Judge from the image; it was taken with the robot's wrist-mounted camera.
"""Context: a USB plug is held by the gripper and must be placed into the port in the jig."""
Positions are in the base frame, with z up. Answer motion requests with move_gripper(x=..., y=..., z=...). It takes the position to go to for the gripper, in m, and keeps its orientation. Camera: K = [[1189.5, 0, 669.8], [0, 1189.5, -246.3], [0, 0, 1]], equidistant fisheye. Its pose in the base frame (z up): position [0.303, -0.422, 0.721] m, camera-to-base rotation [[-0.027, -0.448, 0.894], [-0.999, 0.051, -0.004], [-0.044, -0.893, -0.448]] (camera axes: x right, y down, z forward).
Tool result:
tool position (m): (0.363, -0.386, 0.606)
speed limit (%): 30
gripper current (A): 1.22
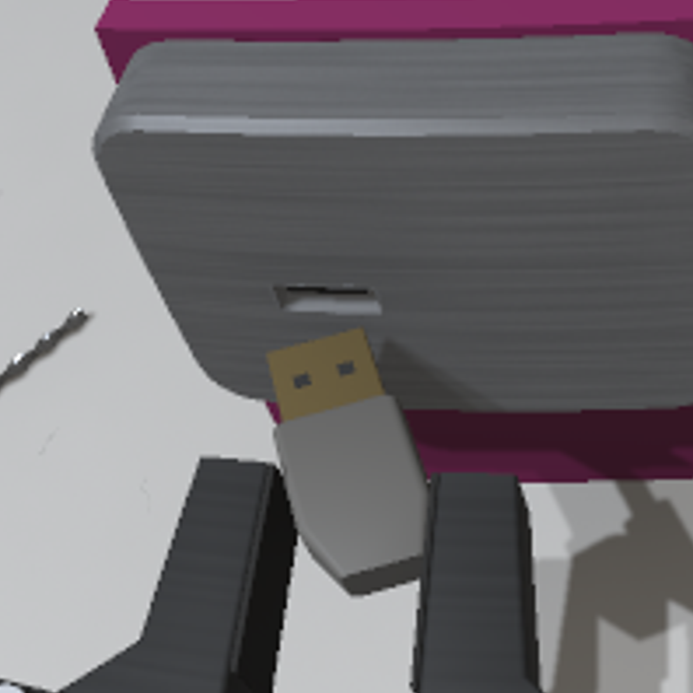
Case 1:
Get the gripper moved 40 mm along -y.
move_gripper(x=0.363, y=-0.426, z=0.606)
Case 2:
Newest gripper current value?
1.22 A
